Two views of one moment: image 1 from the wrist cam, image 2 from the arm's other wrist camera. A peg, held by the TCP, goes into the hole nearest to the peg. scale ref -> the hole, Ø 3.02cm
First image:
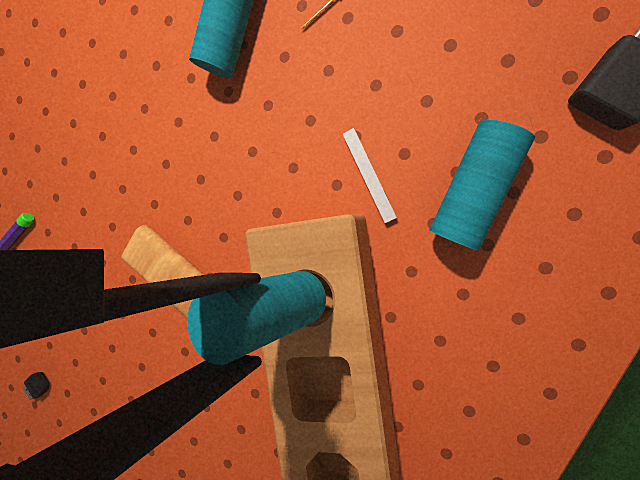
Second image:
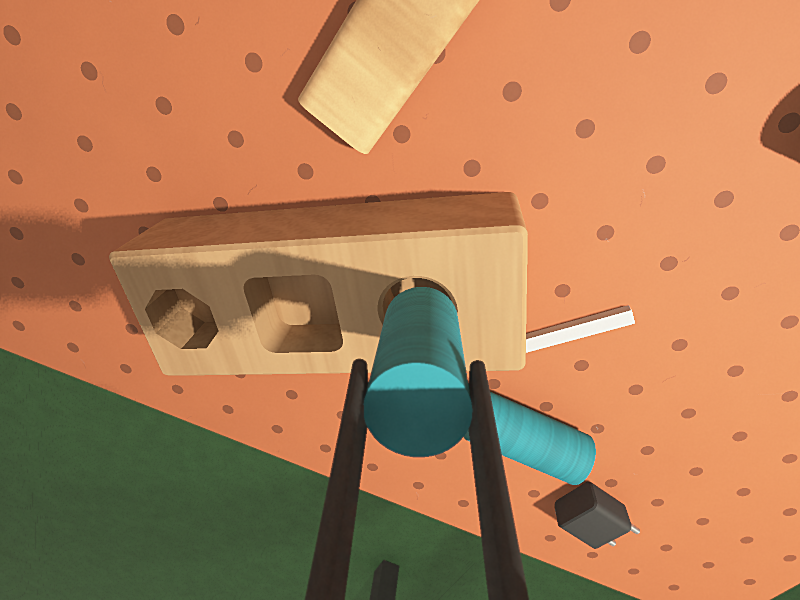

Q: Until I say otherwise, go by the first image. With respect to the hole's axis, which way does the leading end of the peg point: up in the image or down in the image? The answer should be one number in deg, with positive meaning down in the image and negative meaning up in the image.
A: 3.3

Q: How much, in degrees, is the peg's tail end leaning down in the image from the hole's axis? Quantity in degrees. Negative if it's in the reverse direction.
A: -3.3

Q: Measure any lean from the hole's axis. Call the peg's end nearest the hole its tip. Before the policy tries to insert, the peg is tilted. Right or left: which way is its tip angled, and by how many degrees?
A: Right, 11.2 degrees

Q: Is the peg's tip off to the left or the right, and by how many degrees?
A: The right, 11.2°

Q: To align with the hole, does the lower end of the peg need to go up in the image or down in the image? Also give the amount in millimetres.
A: 2.4 mm down

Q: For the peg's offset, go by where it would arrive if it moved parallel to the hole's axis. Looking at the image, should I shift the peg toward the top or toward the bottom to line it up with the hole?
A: Shift it toward the bottom of the image.

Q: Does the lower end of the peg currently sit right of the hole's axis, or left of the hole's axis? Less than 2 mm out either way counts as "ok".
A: ok
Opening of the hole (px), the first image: (306, 298)
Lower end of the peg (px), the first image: (302, 297)
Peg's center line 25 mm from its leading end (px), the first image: (276, 305)
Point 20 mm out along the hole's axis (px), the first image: (294, 307)
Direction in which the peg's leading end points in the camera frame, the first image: [0.46, -0.01, 0.89]
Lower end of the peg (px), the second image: (421, 321)
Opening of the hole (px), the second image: (417, 311)
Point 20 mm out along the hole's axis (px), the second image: (412, 338)
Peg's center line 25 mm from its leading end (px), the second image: (420, 347)
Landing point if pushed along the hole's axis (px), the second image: (423, 311)
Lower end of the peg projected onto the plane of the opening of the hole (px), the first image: (306, 294)

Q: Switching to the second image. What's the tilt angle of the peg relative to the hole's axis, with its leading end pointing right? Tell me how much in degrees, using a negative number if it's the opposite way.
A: -2.2

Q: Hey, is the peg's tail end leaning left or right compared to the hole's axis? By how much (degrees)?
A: 2.2° right

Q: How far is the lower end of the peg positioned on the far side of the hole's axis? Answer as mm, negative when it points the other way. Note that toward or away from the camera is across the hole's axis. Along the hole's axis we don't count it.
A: -0.4

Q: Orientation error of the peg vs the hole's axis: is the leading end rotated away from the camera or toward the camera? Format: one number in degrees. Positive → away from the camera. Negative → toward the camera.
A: 11.5
